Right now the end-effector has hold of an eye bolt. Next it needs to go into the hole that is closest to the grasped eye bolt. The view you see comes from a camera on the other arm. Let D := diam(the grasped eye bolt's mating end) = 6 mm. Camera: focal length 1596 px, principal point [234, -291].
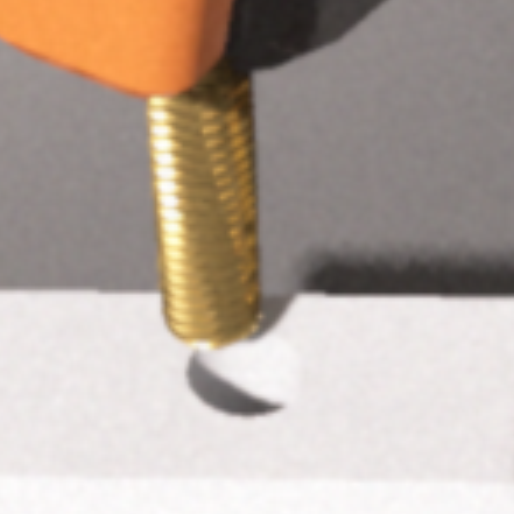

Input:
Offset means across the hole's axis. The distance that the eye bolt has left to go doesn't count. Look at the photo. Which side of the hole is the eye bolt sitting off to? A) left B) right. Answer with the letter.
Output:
A
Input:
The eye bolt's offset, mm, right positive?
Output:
-2 mm
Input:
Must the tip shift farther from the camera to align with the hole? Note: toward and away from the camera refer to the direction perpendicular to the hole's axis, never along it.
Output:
No
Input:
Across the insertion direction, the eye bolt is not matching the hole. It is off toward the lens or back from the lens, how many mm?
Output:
Back from the lens, 2 mm.
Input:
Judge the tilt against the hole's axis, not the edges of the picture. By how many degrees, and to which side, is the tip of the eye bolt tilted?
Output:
3° to the right
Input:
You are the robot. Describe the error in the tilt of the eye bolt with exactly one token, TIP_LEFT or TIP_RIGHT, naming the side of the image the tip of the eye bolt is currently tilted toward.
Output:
TIP_RIGHT
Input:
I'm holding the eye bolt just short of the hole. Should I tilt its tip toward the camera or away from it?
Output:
Toward the camera.
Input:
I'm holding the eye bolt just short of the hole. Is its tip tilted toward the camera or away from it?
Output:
Away from the camera.
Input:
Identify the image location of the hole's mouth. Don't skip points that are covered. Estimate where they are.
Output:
[245, 372]
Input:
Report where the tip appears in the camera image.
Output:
[211, 312]
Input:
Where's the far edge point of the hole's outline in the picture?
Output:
[246, 330]
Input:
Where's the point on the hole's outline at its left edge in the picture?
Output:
[185, 370]
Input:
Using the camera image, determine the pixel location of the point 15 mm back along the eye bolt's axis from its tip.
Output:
[201, 110]
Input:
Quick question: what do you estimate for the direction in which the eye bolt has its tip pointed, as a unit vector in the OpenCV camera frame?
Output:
[0.03, 0.90, 0.44]
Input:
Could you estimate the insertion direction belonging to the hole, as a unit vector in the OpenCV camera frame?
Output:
[-0.02, 0.94, 0.33]
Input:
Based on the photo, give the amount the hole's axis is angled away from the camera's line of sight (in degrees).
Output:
48°
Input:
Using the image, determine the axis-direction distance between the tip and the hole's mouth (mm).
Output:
2 mm
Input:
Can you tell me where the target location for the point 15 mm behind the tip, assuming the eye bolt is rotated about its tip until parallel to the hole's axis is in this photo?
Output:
[217, 91]
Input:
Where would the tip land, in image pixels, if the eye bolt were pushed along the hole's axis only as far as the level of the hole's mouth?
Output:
[211, 344]
